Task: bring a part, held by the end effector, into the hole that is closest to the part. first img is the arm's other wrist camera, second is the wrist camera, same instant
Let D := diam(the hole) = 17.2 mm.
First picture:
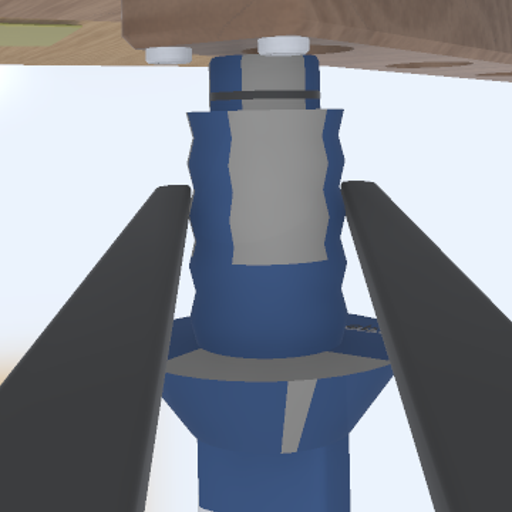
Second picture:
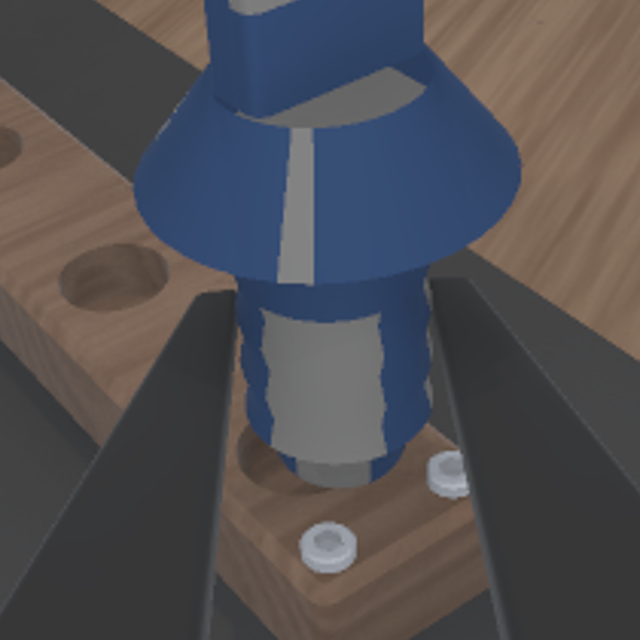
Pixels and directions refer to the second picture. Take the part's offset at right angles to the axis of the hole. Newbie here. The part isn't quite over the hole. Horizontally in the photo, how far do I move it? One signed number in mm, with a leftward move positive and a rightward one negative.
+5.1 mm

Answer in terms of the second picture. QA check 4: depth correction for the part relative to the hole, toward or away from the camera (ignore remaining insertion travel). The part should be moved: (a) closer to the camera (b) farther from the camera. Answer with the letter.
b

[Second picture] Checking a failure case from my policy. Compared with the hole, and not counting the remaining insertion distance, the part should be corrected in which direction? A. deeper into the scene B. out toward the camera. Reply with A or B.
A
